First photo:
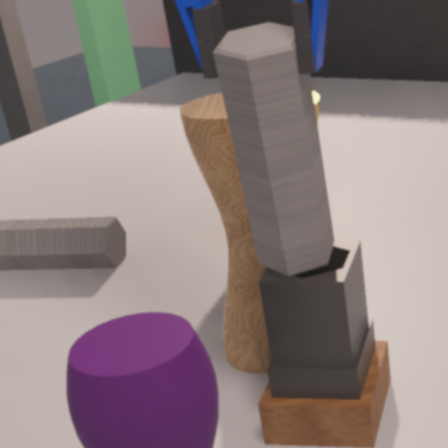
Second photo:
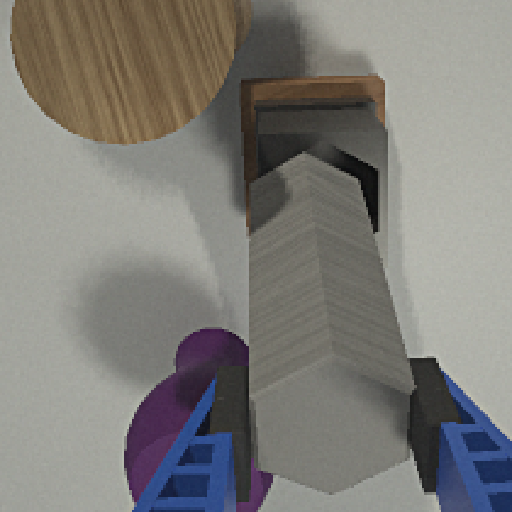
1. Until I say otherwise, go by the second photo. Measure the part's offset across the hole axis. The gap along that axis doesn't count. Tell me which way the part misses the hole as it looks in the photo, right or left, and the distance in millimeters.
Left, 6.0 millimeters
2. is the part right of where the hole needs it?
no
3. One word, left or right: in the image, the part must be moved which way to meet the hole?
right
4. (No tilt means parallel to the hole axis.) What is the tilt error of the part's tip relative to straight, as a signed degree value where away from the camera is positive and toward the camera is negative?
-10°
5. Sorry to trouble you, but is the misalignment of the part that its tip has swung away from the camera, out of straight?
No
